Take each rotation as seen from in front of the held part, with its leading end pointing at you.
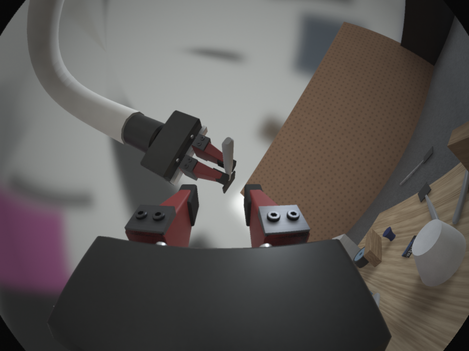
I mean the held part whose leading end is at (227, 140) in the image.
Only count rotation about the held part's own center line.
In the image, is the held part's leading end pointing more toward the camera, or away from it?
toward
